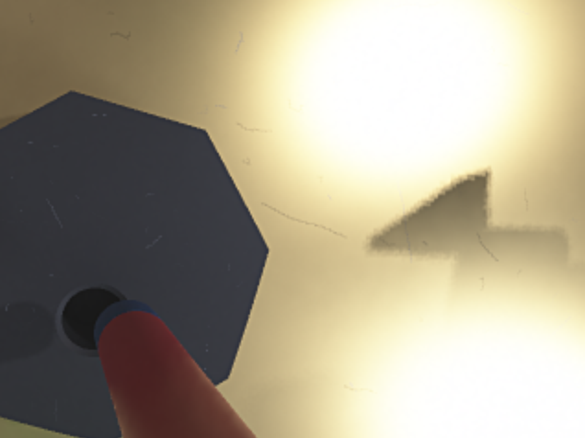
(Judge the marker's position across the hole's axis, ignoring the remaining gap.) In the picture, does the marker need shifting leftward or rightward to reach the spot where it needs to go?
It needs shifting leftward.
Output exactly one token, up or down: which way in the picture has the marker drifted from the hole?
up
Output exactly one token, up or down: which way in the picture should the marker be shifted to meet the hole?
down
